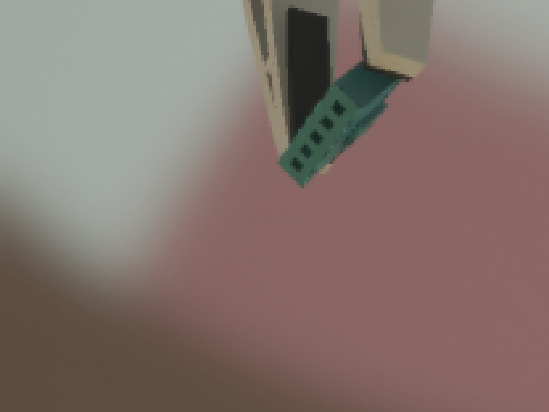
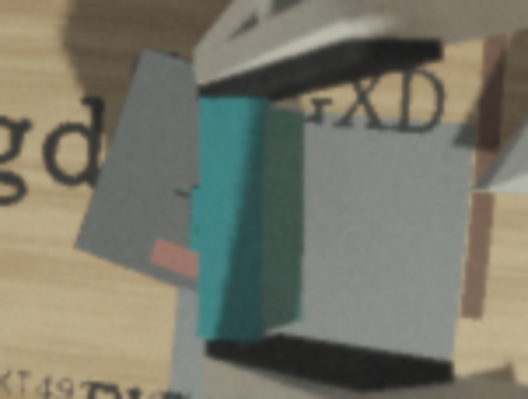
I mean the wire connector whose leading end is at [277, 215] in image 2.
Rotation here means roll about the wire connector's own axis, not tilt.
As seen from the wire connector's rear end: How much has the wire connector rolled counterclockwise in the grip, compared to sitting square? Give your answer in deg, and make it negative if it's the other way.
-3

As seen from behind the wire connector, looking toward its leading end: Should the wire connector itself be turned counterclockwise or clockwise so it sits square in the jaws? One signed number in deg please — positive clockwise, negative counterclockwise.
-3
